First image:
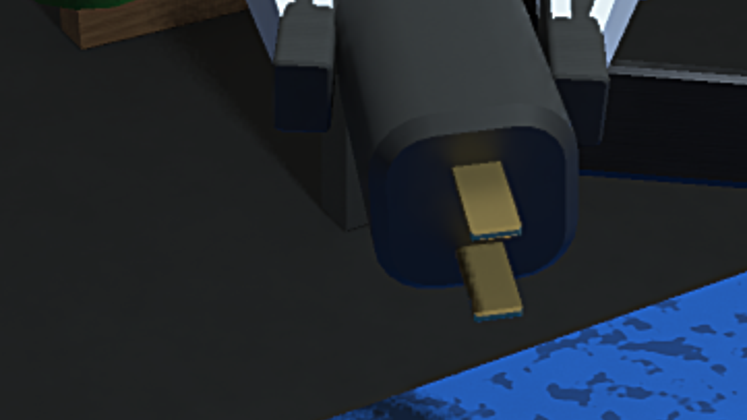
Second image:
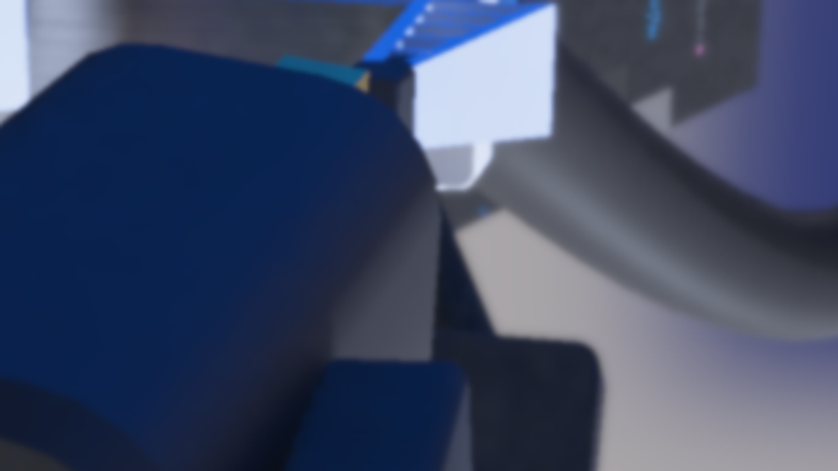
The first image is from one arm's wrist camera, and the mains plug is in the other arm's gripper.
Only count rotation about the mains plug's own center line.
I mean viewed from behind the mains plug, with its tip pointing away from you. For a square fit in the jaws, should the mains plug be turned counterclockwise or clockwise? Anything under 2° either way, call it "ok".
counterclockwise

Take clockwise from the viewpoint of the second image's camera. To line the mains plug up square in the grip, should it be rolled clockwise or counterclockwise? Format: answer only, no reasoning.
counterclockwise

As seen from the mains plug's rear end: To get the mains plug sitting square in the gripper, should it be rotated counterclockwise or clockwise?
counterclockwise
